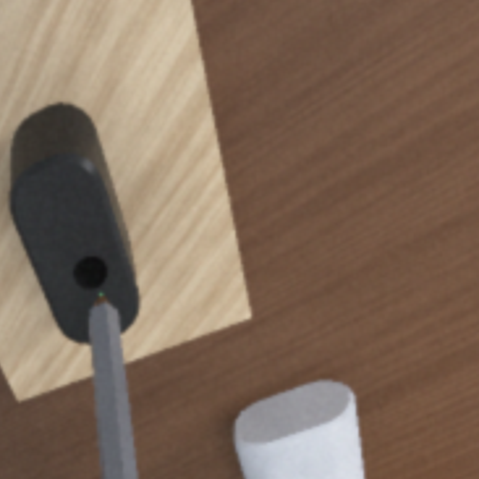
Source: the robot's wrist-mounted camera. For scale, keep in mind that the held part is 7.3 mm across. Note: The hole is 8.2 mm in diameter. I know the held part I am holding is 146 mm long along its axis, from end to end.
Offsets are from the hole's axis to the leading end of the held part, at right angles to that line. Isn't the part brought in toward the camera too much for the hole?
No

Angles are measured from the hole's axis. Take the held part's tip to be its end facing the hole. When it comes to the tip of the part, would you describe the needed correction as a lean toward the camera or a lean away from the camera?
Away

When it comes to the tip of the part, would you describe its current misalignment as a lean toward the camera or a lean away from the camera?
Toward

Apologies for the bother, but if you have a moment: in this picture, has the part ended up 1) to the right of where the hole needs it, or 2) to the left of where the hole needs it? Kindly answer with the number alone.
1
